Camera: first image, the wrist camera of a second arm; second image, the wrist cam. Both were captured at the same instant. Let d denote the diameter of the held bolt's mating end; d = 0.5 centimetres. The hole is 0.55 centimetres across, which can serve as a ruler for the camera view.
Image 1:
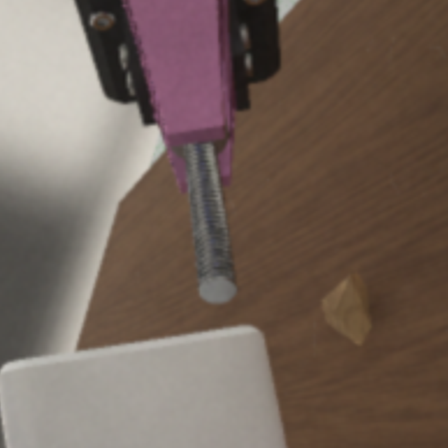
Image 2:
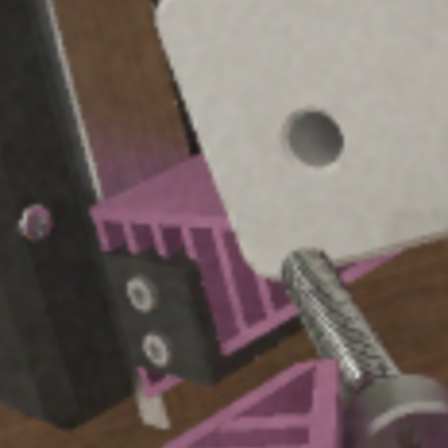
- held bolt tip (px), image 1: (218, 291)
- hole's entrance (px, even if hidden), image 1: (143, 355)
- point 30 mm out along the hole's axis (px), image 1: (102, 134)
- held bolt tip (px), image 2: (305, 269)
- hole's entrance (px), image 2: (313, 141)
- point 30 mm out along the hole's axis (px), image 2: (190, 245)
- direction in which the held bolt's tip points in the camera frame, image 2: [-0.27, -0.19, 0.94]
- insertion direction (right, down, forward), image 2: [0.25, -0.16, 0.95]
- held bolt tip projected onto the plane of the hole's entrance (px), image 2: (325, 248)
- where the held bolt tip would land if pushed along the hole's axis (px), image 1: (228, 338)

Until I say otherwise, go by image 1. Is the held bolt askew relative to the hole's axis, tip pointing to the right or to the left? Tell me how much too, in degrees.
5° left

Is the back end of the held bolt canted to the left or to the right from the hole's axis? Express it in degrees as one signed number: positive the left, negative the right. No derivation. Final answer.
-5

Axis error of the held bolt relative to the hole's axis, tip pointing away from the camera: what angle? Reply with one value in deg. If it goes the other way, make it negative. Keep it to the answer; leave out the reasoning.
-30
